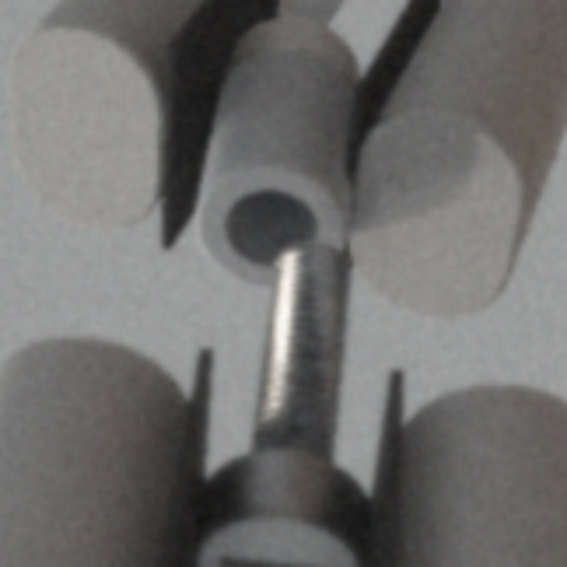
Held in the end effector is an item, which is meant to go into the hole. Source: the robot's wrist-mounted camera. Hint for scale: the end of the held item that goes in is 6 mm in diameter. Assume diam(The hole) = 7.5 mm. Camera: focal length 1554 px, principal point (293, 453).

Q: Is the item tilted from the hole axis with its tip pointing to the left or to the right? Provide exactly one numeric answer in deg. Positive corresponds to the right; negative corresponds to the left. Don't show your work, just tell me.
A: 0
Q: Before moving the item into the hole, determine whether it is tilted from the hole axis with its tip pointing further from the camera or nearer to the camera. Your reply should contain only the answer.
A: nearer
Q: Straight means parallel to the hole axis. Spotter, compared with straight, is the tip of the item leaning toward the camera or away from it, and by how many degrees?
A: Toward the camera, 5°
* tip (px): (314, 269)
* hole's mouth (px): (271, 229)
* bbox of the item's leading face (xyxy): [276, 240, 351, 297]
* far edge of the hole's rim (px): (267, 267)
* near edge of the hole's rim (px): (276, 190)
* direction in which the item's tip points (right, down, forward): [0.09, -0.74, 0.67]
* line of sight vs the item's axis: 41°
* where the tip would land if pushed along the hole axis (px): (318, 232)
